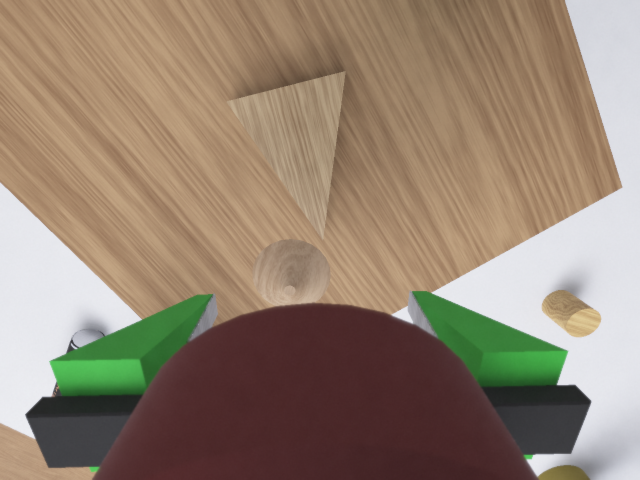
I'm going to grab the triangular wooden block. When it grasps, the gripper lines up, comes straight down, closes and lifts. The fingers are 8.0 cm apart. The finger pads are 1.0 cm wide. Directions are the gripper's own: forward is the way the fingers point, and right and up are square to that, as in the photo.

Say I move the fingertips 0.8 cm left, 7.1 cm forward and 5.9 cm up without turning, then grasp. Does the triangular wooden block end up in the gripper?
No
